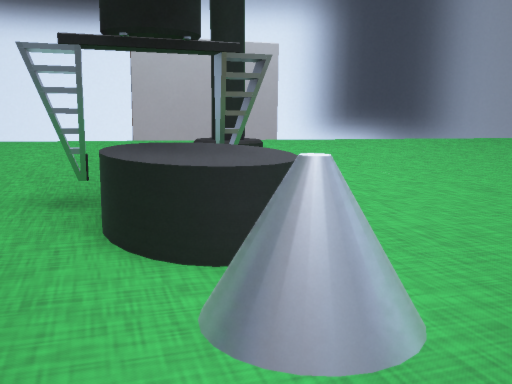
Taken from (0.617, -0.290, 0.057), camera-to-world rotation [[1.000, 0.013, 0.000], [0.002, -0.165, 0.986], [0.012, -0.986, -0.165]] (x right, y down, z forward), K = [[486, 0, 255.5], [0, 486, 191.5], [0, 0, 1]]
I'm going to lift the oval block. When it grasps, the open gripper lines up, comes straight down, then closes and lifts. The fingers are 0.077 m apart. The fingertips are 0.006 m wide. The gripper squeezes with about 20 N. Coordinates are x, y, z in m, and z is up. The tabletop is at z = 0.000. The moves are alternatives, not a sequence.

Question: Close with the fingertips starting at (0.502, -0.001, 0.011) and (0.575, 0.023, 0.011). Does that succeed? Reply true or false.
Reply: false

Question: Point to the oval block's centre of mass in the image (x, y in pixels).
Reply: (195, 188)

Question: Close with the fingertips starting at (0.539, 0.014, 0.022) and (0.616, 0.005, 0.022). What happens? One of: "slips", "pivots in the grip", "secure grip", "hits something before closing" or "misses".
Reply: slips
